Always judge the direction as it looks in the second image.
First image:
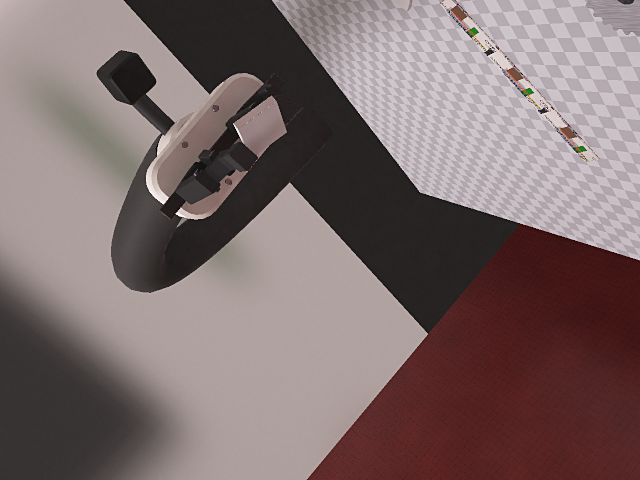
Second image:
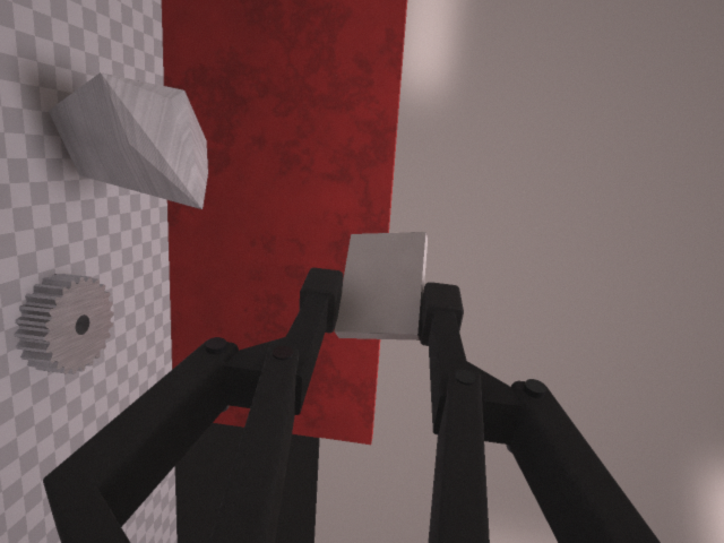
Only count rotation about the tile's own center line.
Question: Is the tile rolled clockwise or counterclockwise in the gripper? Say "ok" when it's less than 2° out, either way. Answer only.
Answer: Counterclockwise
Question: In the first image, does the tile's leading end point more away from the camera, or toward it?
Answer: Toward
